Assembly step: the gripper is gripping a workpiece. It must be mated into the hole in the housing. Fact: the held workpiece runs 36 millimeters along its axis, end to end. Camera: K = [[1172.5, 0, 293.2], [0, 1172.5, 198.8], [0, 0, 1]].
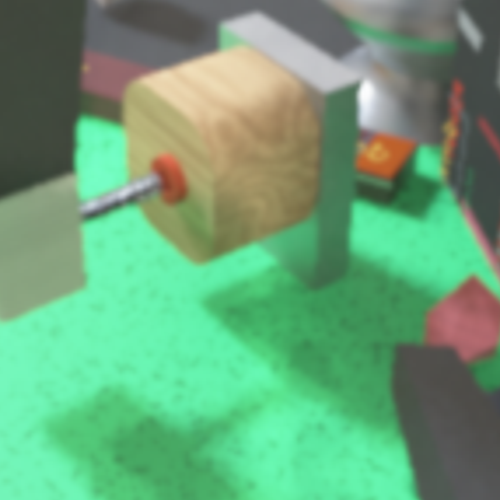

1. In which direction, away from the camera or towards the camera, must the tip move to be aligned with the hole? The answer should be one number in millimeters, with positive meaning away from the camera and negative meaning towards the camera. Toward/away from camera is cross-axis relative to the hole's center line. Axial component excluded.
0

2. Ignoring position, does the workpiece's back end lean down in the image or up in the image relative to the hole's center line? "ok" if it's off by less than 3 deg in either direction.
ok
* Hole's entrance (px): (163, 181)
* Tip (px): (156, 184)
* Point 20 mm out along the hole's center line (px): (76, 215)
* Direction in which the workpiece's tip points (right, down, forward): [0.78, -0.34, 0.52]
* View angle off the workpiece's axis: 64 deg
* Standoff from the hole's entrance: 2 mm
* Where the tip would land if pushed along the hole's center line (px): (163, 181)
